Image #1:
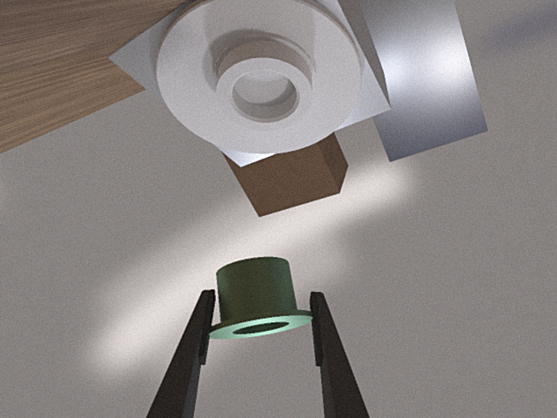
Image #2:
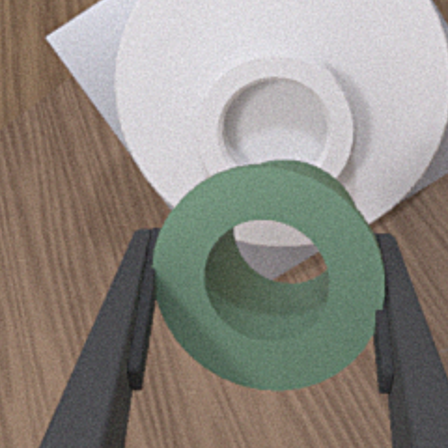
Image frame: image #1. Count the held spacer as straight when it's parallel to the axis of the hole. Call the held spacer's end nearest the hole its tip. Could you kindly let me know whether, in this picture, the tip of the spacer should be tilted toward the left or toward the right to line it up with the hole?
The tip should be tilted toward the right.
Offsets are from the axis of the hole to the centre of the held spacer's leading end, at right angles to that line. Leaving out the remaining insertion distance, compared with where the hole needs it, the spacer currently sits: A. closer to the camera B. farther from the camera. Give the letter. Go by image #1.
B
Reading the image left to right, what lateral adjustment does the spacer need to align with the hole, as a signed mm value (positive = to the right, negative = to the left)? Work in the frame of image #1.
+2.1 mm
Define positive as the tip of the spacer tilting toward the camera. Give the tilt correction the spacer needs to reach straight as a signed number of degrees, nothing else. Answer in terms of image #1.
-3
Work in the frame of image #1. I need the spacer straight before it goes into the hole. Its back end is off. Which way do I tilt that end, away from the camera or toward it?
Toward the camera.
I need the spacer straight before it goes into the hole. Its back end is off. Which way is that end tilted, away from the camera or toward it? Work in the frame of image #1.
Away from the camera.
